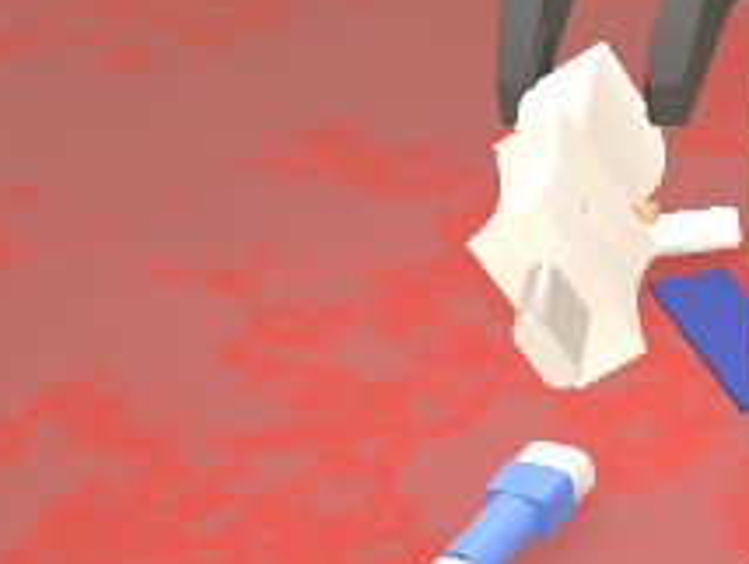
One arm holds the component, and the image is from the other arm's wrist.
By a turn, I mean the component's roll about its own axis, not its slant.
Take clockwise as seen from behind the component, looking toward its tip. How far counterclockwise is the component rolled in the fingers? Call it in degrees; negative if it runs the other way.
-30
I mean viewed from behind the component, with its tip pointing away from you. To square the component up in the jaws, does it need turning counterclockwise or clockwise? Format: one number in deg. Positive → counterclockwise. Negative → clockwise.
30
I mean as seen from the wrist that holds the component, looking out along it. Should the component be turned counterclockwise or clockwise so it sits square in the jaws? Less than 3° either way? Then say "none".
counterclockwise
